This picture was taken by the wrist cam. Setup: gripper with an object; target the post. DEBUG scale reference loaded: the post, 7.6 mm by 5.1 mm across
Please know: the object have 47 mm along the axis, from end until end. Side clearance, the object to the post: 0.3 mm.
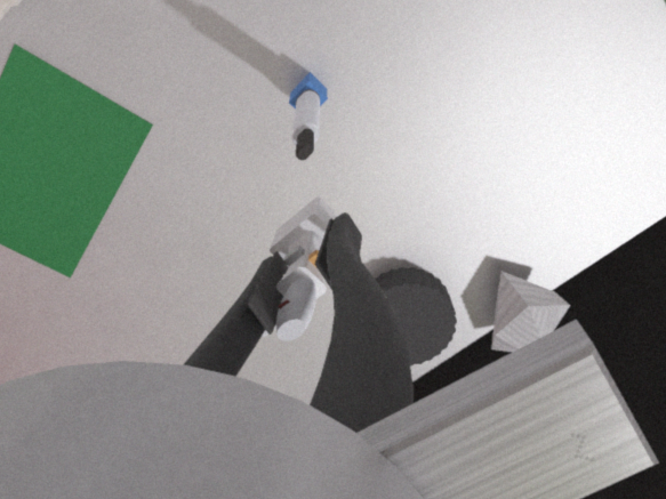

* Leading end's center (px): [315, 231]
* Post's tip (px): [304, 152]
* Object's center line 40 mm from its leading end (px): [295, 312]
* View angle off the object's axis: 29.8°
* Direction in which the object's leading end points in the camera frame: [0.04, -0.53, 0.85]
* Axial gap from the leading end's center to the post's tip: 59 mm
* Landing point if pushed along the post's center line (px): [316, 165]
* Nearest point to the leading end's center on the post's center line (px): [299, 215]
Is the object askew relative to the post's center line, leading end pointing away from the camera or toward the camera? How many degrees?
Toward, 4.8°
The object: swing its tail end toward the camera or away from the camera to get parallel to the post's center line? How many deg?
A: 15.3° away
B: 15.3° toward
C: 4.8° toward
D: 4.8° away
C
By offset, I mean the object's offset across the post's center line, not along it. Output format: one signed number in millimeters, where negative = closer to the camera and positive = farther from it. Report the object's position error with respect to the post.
5
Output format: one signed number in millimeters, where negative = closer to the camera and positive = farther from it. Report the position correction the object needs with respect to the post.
-5
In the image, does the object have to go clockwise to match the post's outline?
No.
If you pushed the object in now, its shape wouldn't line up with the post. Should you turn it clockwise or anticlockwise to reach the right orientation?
Turn it anticlockwise.
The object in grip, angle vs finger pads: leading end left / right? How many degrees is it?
Right, 7.8°
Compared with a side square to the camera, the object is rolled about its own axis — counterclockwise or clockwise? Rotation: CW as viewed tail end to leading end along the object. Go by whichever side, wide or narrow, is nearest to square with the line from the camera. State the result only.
Clockwise
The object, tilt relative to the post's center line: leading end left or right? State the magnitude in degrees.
Right, 6.0°
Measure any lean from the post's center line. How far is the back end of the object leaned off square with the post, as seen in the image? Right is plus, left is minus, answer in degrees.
-6.0°
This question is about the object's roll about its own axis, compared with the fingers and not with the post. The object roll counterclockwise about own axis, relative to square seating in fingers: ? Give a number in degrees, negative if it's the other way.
+10.4
